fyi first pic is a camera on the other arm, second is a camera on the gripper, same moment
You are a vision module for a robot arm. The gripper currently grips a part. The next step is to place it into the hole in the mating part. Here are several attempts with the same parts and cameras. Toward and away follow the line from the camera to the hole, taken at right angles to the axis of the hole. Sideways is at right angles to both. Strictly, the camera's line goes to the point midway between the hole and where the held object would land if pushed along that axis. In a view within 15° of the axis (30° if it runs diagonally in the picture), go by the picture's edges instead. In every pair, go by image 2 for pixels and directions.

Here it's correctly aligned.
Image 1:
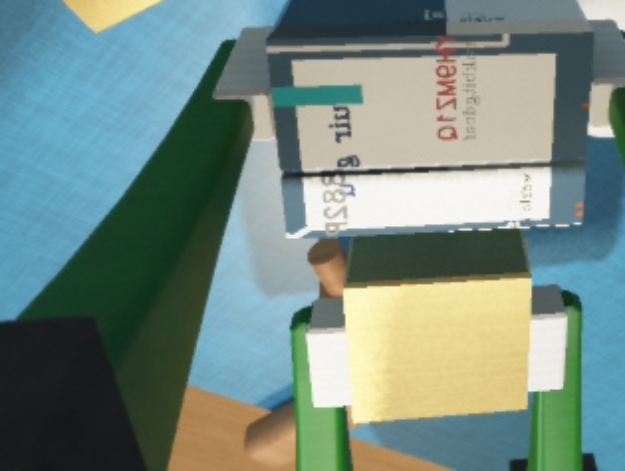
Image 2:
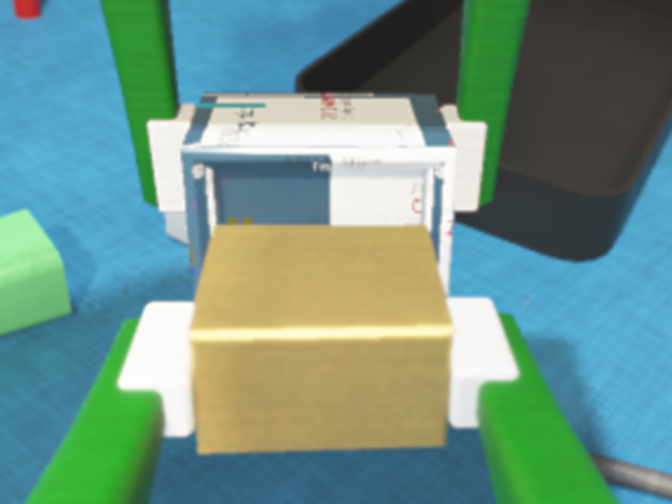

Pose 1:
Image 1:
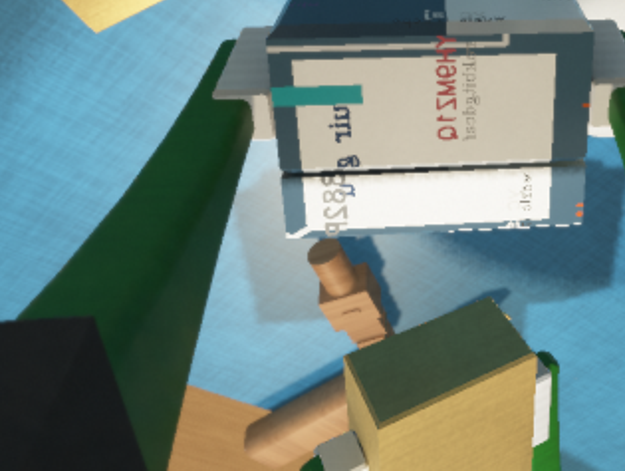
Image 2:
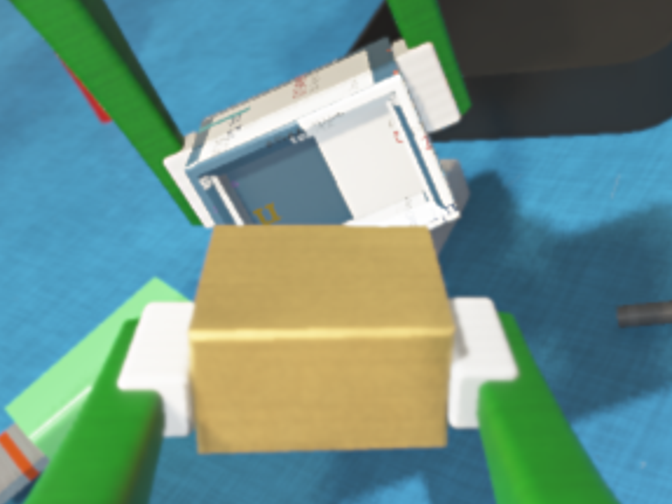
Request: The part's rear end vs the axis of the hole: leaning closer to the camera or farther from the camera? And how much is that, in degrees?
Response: 0.2° farther
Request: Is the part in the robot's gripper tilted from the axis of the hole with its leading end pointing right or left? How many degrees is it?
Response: 0.2° right
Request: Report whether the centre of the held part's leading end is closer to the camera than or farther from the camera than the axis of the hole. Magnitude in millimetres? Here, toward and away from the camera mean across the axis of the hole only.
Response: 1 mm closer
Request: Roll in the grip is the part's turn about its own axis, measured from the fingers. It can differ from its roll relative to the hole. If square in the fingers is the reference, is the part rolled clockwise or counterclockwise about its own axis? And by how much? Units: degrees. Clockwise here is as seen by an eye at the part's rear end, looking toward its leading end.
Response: 0.0°
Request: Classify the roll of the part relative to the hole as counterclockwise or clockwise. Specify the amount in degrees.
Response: 24.6° clockwise
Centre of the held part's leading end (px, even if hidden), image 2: [322, 276]
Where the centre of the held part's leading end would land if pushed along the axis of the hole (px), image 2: [321, 186]

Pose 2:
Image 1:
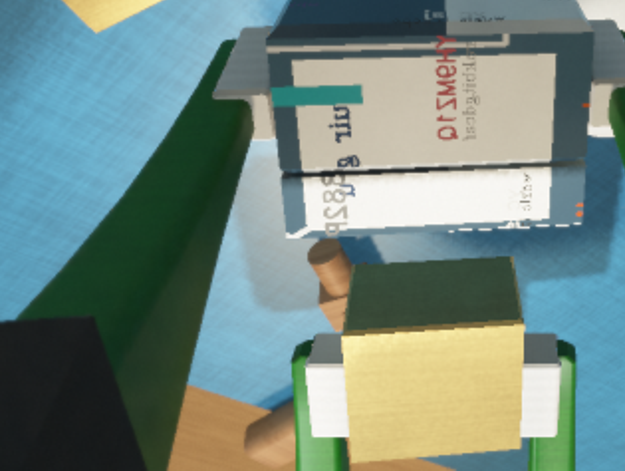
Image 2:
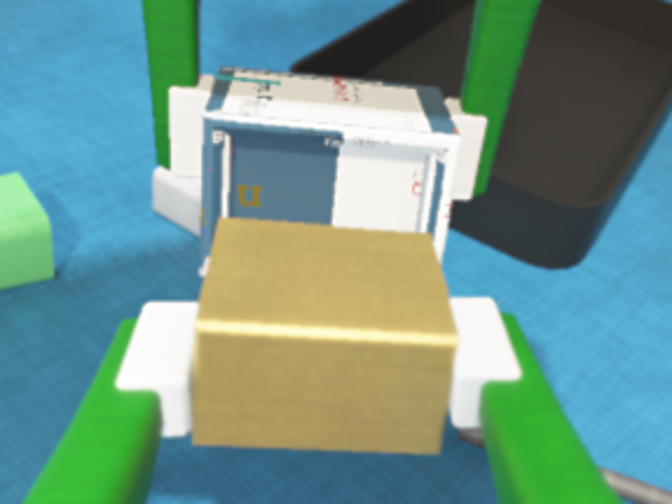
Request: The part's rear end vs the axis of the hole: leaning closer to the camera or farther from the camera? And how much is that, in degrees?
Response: 0.0°
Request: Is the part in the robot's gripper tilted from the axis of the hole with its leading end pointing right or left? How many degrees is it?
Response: 0.0°
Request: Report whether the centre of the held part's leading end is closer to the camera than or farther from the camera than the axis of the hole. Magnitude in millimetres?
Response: 0 mm
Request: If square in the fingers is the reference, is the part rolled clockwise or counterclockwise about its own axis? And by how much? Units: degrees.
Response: 5.1° clockwise
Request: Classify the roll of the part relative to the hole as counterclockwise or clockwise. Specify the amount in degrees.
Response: 0.0°
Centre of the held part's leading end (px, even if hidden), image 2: [322, 276]
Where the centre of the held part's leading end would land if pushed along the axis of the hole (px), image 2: [321, 212]

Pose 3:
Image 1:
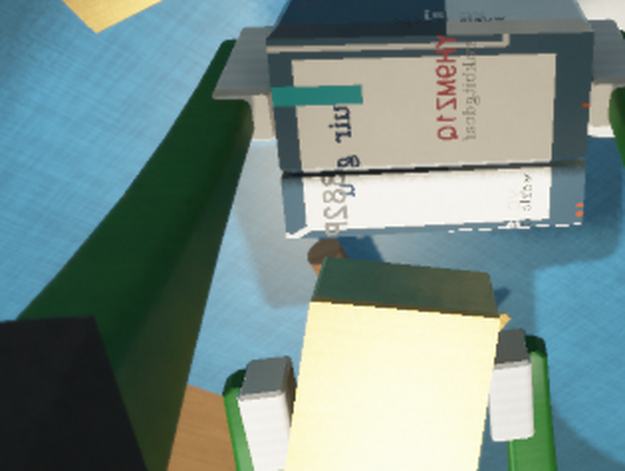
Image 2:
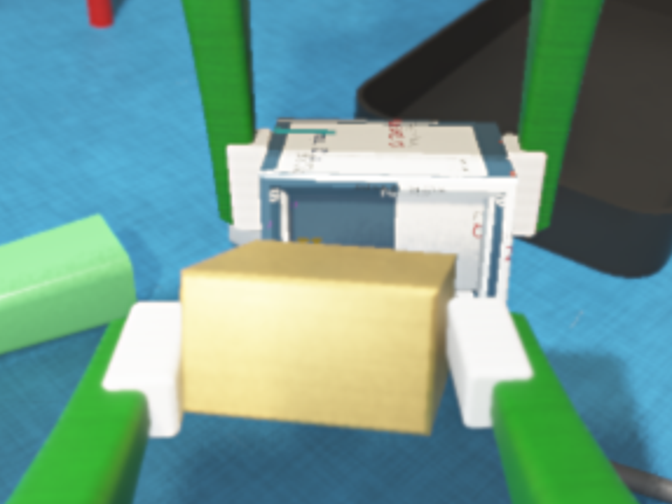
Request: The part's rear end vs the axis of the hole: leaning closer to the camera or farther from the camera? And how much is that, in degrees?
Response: 17.6° closer
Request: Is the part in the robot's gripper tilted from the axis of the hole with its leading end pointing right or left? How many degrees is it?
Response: 9.8° right
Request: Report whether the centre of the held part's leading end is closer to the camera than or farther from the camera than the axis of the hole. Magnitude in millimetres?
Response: 2 mm closer
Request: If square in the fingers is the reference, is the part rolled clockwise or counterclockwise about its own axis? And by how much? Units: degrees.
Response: 2.7° clockwise
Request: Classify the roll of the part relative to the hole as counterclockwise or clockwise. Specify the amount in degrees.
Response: 0.0°
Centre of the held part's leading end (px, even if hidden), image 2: [353, 303]
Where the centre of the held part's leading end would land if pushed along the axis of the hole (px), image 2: [356, 246]

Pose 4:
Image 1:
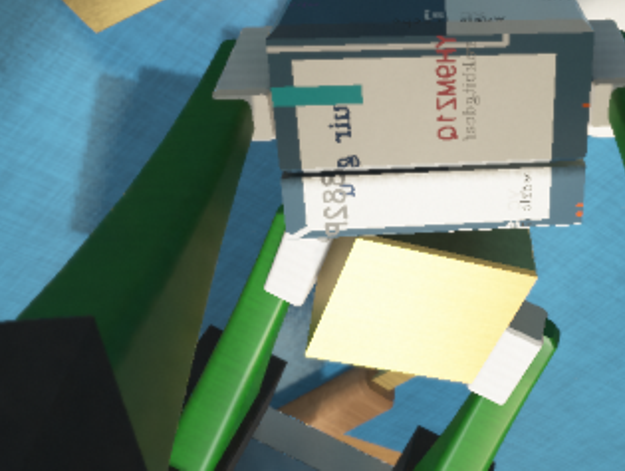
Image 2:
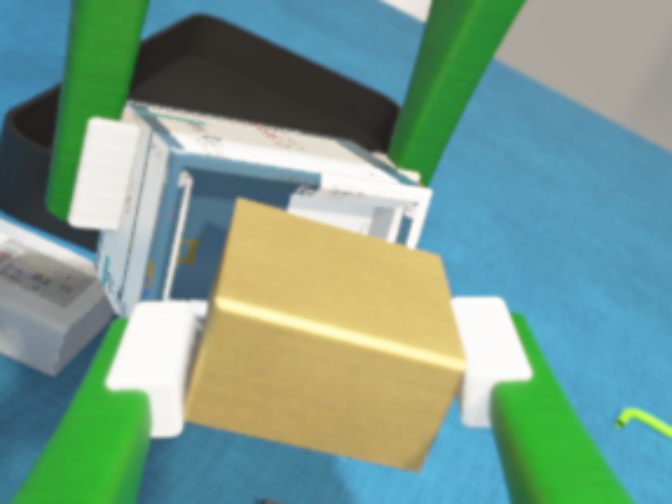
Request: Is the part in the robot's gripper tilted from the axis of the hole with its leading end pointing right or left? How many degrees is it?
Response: 19.3° right
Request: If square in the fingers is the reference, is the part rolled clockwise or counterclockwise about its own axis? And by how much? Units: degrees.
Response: 17.9° clockwise
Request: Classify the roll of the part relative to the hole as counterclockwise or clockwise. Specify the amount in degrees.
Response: 1.7° clockwise
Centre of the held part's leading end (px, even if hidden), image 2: [323, 276]
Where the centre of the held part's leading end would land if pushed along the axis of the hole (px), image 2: [305, 259]
